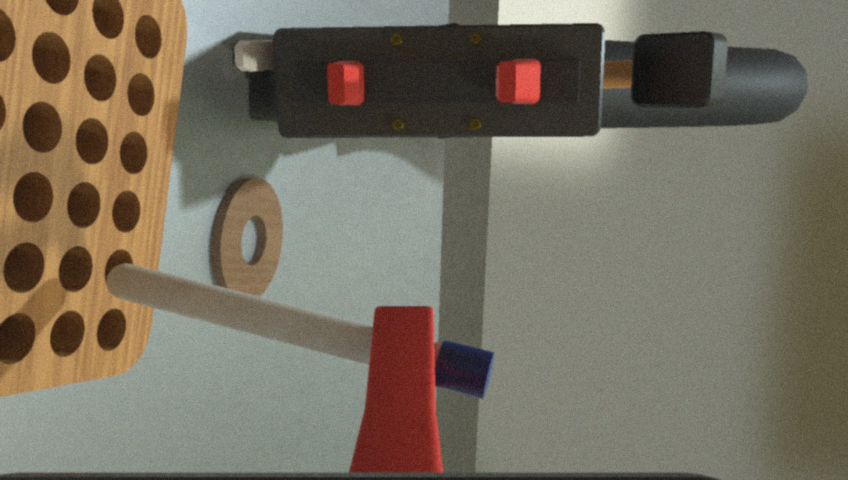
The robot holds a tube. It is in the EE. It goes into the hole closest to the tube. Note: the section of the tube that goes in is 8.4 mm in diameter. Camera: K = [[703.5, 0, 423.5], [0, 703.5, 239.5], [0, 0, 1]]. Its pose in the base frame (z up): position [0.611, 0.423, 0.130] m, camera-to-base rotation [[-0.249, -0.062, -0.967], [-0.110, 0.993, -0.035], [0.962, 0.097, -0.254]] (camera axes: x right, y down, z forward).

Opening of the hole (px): (76, 269)
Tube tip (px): (110, 277)
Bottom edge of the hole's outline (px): (71, 292)
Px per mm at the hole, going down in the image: 4.3
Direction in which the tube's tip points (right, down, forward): [-0.96, -0.22, 0.19]
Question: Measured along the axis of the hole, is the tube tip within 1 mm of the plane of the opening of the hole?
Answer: No
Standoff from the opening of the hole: 9.1 mm
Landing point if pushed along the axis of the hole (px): (77, 273)
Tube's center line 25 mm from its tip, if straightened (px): (205, 289)
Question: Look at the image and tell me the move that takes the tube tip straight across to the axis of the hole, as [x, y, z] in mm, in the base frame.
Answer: [0.7, -1.0, 0.0]
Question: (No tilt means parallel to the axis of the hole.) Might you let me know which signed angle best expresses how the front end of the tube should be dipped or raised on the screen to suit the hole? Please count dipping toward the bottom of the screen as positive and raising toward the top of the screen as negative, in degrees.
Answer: +6°
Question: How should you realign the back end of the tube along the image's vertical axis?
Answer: Tilt it up
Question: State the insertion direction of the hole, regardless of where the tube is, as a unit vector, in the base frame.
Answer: [0.00, 0.00, -1.00]
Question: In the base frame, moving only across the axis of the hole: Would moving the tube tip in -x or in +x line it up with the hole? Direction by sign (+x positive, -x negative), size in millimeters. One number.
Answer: 0.7
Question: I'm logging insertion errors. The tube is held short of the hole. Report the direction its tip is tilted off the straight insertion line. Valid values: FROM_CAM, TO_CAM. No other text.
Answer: TO_CAM
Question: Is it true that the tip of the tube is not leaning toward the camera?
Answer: No
